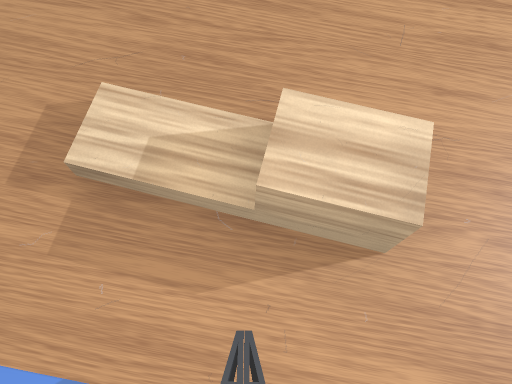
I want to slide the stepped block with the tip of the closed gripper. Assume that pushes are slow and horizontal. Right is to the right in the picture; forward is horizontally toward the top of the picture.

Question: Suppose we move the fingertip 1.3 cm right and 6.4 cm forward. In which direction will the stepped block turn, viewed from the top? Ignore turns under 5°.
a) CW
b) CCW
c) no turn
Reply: c

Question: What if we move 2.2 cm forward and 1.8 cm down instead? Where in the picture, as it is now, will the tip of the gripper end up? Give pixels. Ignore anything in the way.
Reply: (244, 283)

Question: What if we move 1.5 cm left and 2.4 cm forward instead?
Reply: (204, 267)
